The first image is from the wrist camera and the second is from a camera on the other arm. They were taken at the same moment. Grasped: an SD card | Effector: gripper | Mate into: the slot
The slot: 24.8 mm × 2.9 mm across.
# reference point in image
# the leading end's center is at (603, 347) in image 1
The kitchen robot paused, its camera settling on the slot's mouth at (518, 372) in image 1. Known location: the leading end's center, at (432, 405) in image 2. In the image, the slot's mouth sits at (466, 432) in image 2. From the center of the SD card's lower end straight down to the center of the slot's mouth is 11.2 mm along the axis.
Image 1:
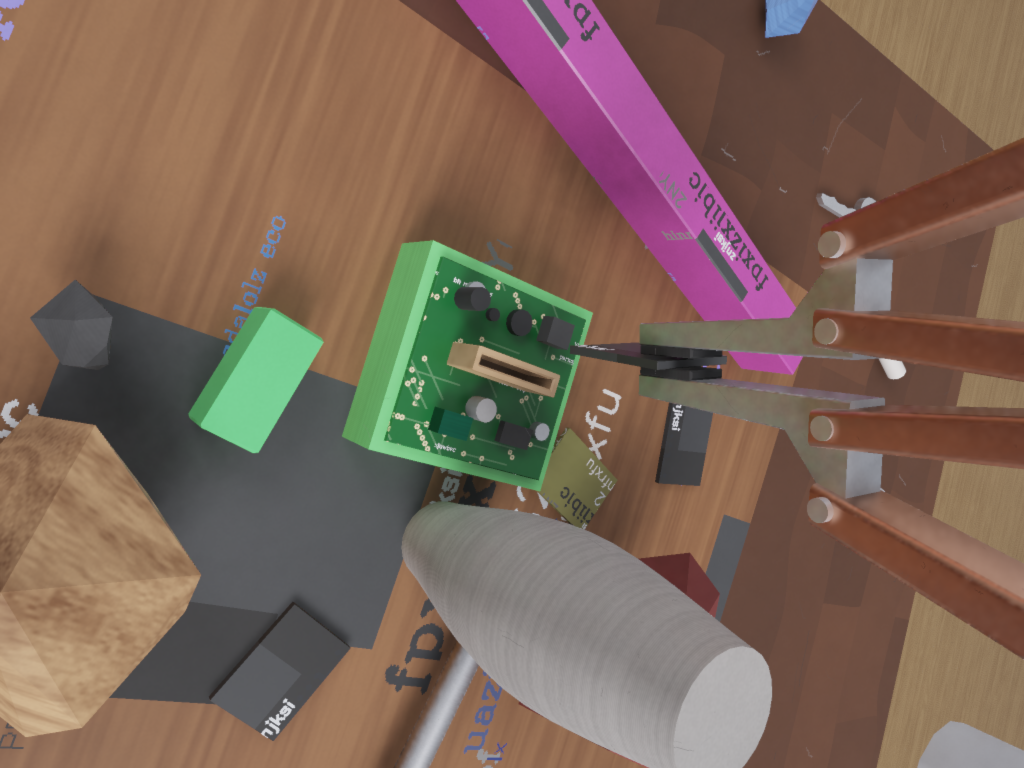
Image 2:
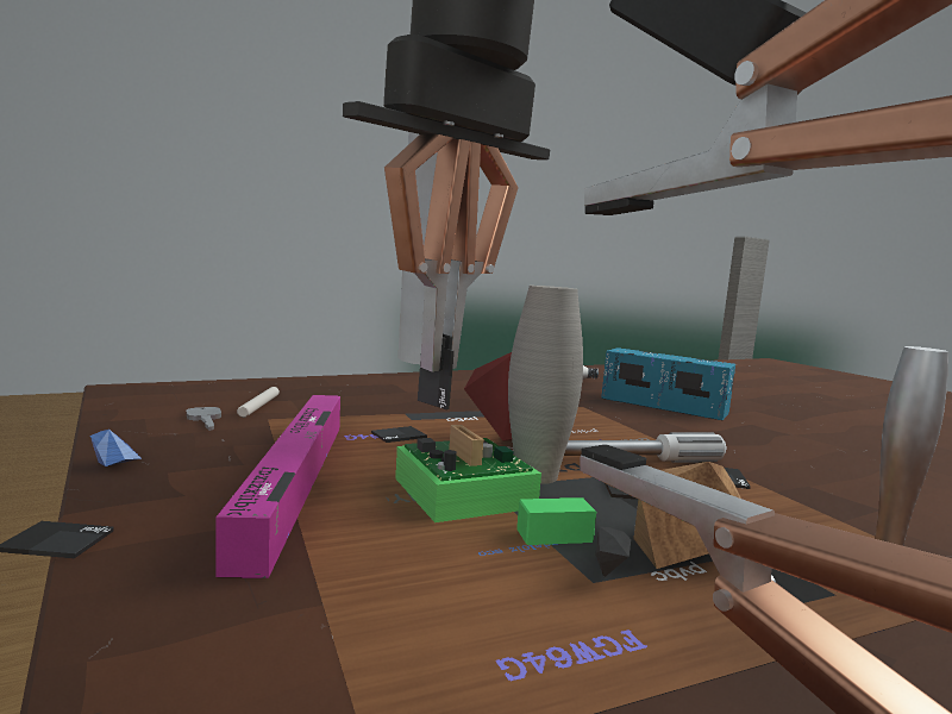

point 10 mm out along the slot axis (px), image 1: (540, 376)
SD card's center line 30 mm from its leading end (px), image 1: (687, 361)
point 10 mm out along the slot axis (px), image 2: (467, 413)
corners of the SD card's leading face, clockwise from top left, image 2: (417, 400), (420, 400), (449, 409), (446, 409)
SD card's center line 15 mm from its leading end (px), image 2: (435, 378)
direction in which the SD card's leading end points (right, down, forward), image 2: [-0.09, 0.99, 0.13]
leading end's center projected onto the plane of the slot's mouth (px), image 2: (431, 424)
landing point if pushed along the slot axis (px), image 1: (577, 344)
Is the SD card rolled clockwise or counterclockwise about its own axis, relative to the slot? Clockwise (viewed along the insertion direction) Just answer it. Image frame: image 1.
counterclockwise
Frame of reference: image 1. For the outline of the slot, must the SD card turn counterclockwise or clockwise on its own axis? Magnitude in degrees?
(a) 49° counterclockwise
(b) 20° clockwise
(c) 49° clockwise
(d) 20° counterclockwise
b
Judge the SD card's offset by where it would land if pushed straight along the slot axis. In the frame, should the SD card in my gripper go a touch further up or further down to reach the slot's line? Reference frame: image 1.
down
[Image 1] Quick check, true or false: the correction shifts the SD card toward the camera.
True
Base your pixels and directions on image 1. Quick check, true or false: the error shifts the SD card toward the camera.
False
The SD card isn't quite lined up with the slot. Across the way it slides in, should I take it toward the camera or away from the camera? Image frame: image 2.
toward
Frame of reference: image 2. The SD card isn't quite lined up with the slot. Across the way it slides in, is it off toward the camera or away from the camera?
away
